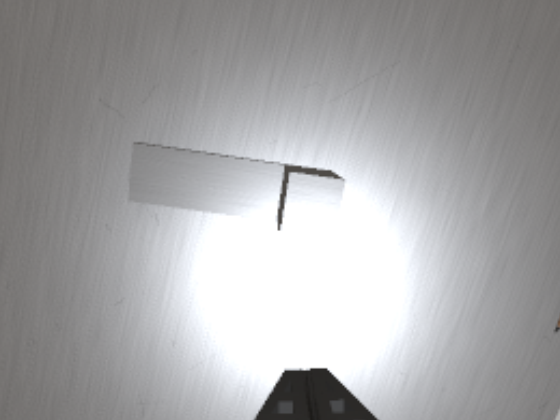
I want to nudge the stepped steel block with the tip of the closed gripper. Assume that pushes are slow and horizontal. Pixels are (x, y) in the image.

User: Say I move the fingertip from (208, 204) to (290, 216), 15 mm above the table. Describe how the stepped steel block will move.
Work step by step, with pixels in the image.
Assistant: In the image, it goes mostly right.
The center of mass is at (268, 193).
The push's line passes below the center of mass.
Pushing right, below the center of mass, turns it counterclockwise.
Answer: It slides, and turns counterclockwise by about 15° (seen from above).
